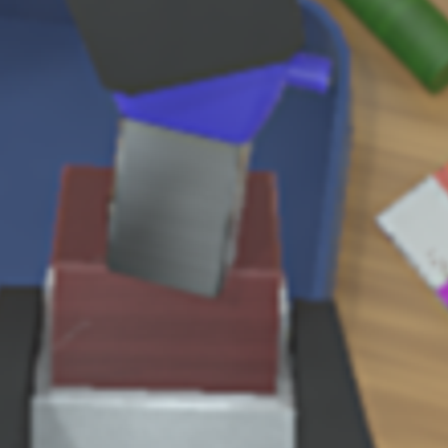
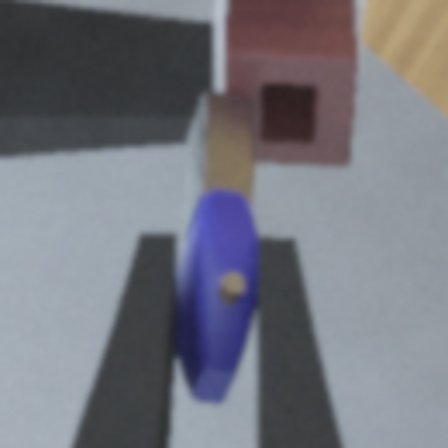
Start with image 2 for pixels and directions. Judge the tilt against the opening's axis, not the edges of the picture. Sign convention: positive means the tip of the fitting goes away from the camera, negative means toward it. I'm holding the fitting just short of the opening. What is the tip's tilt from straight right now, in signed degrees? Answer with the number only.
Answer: -5
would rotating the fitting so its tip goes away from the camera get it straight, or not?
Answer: yes
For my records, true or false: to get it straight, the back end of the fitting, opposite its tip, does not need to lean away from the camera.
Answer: True
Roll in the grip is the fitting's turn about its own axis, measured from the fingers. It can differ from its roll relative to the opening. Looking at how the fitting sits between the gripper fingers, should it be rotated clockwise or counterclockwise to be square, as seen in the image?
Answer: Counterclockwise
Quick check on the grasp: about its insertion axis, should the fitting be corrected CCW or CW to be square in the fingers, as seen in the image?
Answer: CCW
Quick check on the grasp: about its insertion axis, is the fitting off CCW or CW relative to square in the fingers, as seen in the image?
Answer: CW
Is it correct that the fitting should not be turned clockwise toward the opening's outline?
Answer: Yes
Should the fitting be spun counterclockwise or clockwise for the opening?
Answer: Counterclockwise
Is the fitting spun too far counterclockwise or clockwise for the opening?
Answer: Clockwise
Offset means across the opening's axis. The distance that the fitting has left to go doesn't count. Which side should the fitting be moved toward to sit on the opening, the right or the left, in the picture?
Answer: right
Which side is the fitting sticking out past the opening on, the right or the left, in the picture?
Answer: left
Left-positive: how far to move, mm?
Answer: -8 mm
